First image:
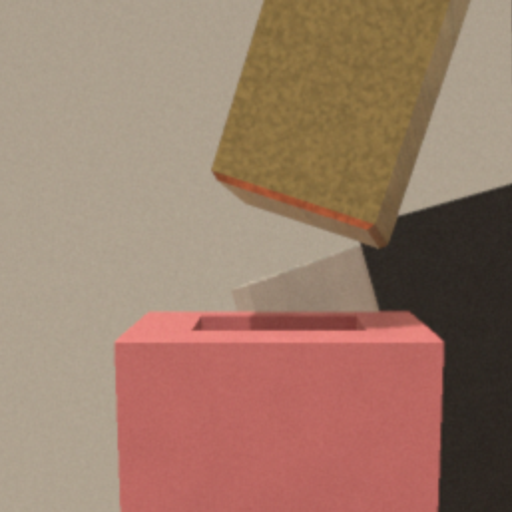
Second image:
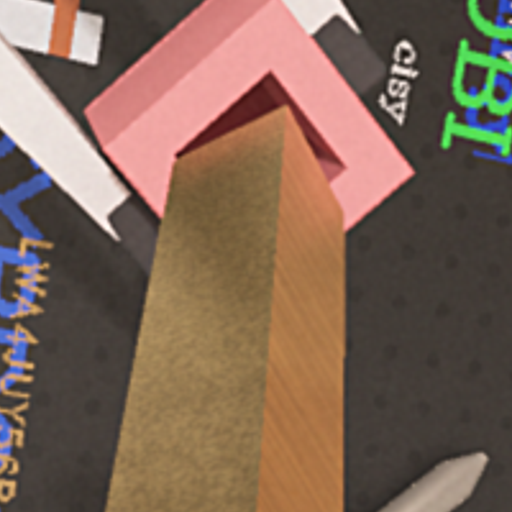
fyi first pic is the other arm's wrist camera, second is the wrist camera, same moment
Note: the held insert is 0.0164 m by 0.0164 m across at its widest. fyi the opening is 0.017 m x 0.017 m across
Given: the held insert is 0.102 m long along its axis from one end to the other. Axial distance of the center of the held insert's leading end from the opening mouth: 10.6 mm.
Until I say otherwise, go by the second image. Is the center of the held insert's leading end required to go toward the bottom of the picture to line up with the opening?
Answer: no

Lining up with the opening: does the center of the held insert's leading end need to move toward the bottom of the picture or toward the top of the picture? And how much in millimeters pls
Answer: up, 1.4 mm

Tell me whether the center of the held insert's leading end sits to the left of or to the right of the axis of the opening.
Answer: left

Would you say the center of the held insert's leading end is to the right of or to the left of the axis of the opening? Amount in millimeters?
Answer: left, 1.9 mm

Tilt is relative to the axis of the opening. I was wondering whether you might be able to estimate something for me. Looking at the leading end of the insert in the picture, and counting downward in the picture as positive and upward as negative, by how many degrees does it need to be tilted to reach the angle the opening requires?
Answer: +16°

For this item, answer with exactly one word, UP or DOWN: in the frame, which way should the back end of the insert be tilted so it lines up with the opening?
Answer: UP

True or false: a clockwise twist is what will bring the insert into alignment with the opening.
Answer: False
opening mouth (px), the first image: (278, 323)
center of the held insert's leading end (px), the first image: (302, 216)
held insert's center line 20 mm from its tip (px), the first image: (368, 13)
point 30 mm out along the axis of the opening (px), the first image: (278, 5)
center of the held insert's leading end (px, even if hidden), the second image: (259, 185)
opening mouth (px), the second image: (261, 161)
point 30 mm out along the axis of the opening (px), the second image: (300, 200)
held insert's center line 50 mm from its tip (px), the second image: (239, 389)
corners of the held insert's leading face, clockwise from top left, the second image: (180, 161), (284, 109), (337, 208), (235, 256)
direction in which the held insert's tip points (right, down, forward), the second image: [0.07, -0.63, 0.77]
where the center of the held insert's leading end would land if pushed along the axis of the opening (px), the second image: (247, 172)
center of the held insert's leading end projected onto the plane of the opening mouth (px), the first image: (301, 323)
